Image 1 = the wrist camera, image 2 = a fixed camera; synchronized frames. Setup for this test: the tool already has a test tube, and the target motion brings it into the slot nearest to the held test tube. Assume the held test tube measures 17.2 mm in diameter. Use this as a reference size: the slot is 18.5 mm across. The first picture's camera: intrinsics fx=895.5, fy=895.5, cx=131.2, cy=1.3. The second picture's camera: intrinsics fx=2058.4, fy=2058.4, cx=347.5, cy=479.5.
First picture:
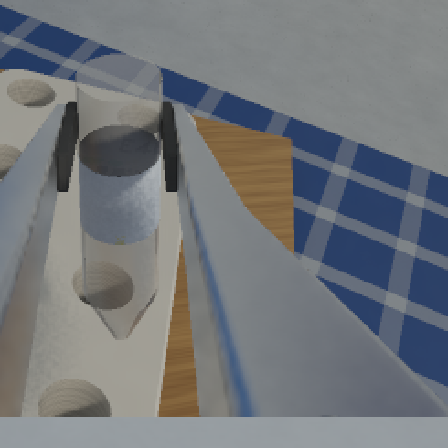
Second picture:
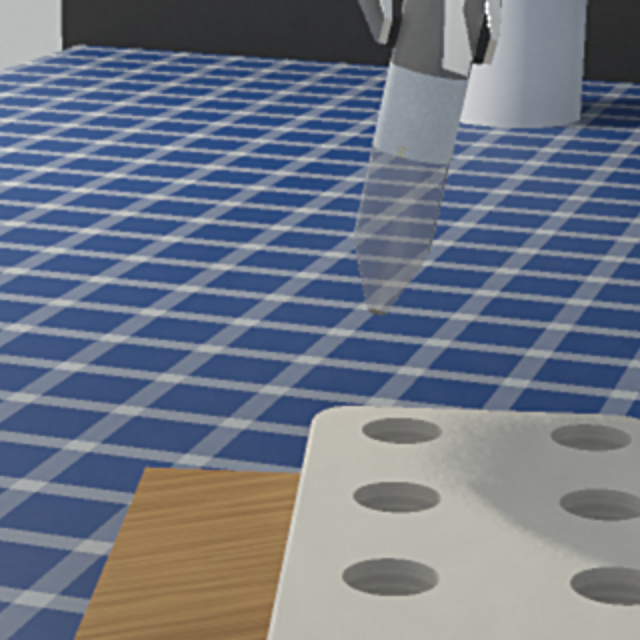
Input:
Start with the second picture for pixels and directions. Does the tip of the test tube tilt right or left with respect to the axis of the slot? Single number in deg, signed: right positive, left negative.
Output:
-10.6
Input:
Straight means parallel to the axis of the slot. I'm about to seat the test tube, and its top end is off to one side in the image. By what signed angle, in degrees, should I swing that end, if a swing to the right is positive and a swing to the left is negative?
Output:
-10.6°
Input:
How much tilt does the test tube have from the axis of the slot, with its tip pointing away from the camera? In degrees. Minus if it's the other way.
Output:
-1.5
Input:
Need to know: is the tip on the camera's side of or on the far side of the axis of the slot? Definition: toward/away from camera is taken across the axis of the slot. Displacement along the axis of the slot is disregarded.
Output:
camera's side
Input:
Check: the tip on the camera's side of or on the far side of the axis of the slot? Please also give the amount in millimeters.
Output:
camera's side, 2 mm
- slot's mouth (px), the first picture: (74, 409)
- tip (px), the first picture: (120, 333)
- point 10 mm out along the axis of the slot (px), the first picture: (81, 383)
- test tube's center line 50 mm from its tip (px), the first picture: (119, 166)
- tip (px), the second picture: (376, 312)
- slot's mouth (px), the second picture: (402, 430)
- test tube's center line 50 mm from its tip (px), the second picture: (425, 90)
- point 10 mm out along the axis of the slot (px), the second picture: (403, 388)
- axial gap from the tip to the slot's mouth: 28 mm
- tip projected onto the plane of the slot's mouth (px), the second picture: (373, 431)
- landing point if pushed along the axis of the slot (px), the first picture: (100, 410)
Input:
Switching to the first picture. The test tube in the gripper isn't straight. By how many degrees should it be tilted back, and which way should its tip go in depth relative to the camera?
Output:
2.0°, tip toward the camera
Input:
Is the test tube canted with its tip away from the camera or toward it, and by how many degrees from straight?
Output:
Tip away from the camera, 2.0°
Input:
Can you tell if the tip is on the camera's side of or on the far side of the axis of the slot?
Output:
far side
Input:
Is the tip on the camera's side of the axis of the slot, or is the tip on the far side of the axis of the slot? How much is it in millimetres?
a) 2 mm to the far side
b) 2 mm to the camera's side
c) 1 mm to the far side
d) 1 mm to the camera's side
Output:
a
